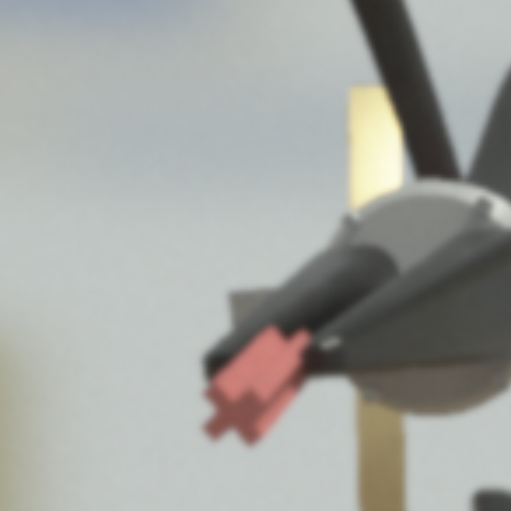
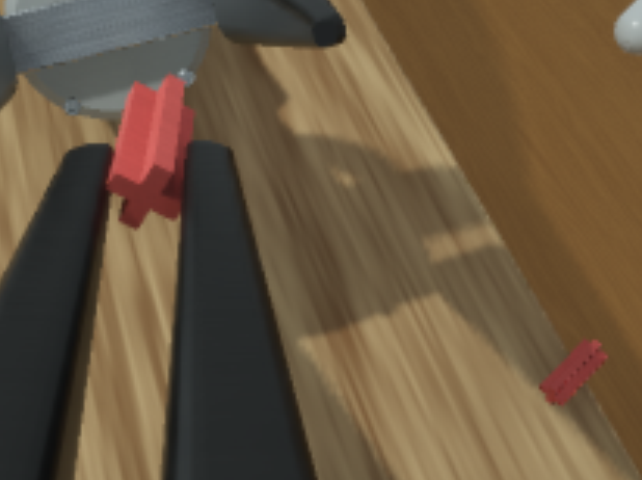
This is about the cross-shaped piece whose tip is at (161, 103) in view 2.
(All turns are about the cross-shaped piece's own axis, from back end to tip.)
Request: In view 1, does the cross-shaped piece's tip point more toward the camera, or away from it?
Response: toward
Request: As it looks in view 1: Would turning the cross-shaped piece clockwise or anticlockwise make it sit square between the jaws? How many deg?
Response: 31.4° clockwise
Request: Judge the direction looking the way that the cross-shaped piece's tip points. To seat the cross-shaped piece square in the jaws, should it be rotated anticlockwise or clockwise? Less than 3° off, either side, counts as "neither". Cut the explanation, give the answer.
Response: anticlockwise
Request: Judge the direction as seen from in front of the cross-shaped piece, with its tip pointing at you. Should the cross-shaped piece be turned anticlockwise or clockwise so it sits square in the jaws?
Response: clockwise
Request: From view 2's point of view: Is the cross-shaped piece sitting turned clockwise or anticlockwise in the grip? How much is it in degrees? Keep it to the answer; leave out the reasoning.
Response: 31.4° clockwise
